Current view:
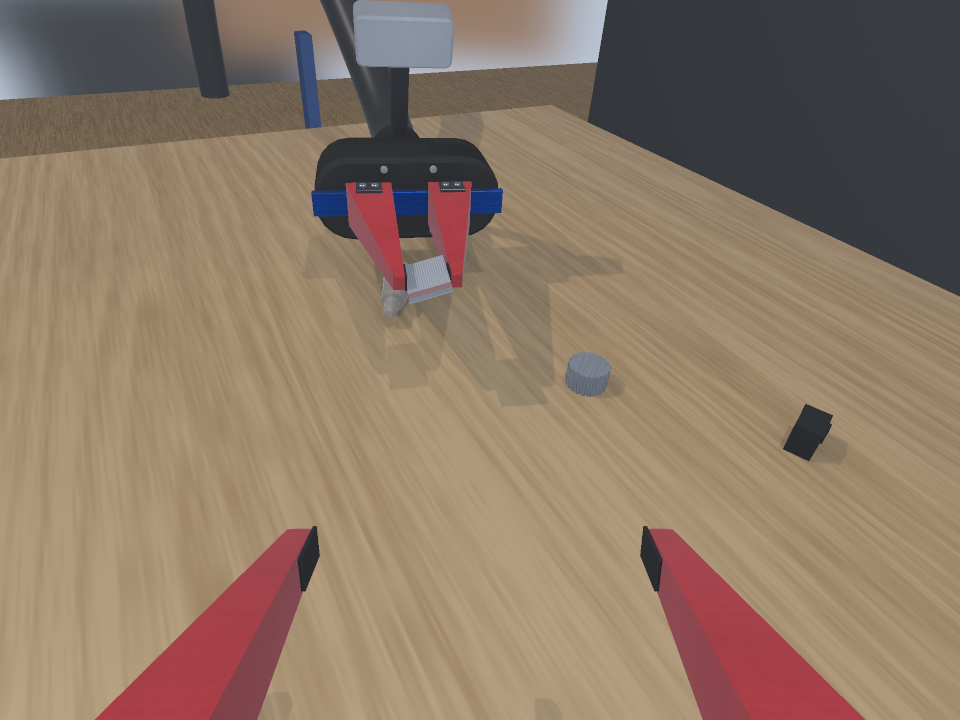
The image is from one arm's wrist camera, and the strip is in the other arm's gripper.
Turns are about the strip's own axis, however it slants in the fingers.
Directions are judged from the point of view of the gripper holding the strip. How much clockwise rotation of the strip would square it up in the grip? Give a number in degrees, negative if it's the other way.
-15
